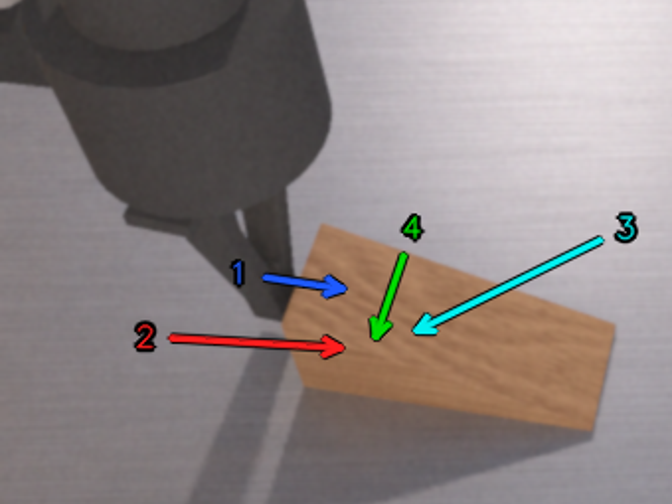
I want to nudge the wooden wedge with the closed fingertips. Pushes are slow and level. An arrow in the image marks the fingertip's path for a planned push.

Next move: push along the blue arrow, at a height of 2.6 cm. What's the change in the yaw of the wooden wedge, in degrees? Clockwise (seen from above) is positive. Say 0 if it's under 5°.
0
